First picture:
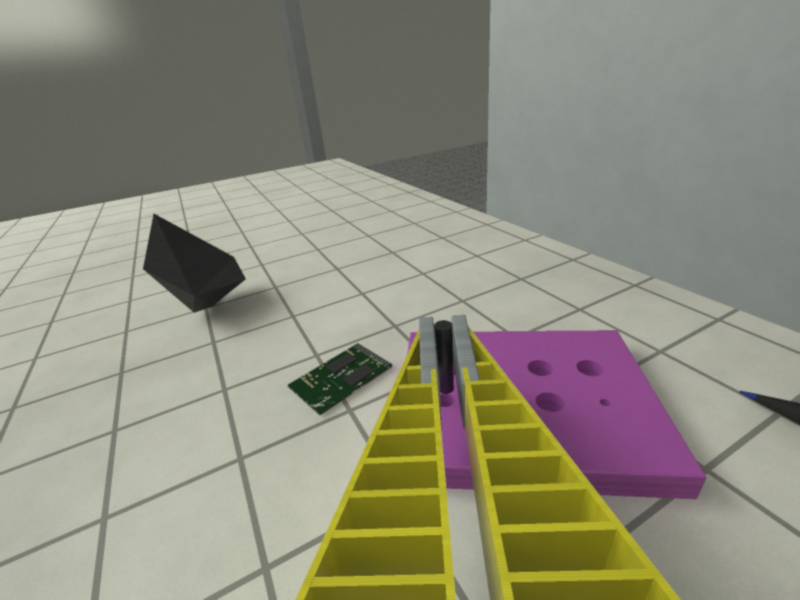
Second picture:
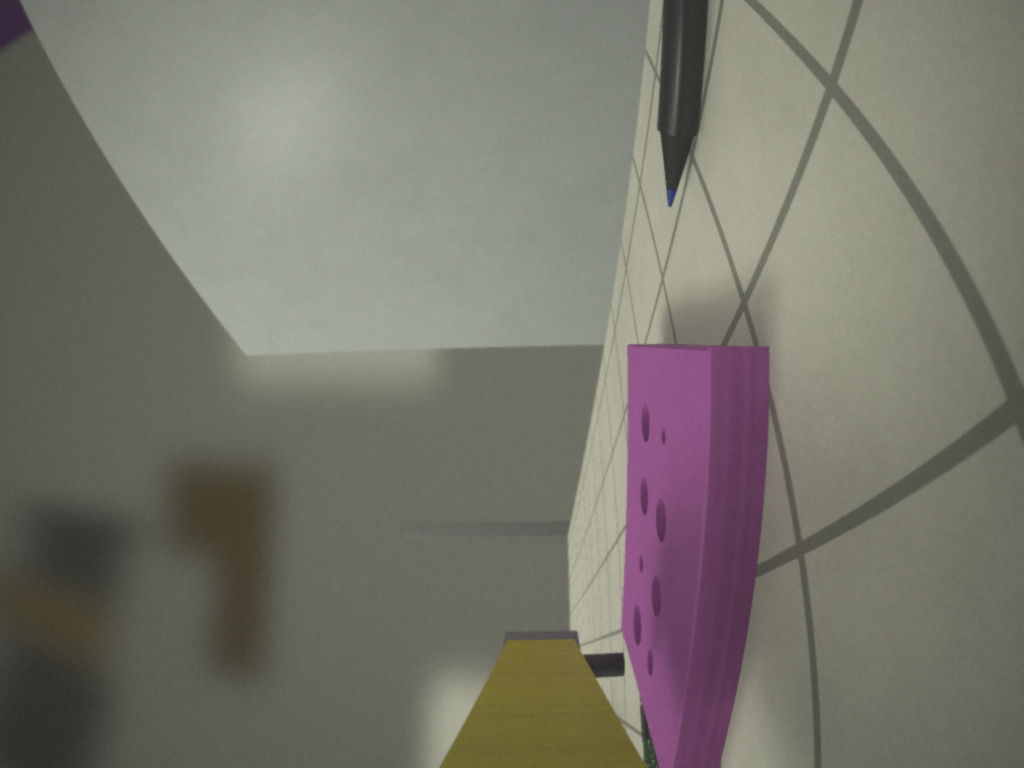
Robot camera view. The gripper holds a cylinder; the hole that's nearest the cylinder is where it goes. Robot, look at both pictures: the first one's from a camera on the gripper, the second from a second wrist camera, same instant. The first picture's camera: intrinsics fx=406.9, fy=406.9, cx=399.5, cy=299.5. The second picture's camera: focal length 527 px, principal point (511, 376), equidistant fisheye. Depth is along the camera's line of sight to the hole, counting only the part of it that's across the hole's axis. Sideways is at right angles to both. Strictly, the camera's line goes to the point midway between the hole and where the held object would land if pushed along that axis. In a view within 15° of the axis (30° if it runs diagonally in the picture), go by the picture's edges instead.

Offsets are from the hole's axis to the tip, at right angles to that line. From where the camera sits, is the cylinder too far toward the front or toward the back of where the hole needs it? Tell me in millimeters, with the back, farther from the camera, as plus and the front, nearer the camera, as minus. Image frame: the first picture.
-0.9 mm

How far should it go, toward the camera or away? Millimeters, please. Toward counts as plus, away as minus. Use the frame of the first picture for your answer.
-0.9 mm

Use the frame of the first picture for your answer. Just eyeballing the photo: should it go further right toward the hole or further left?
It should go further left.
